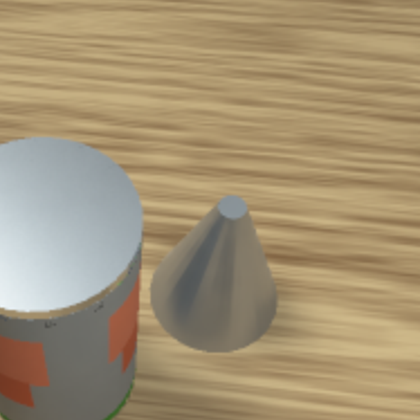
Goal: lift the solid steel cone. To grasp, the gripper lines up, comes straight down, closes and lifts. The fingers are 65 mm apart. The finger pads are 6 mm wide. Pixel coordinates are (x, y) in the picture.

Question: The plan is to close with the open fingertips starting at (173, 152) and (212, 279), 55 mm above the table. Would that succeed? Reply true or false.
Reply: false
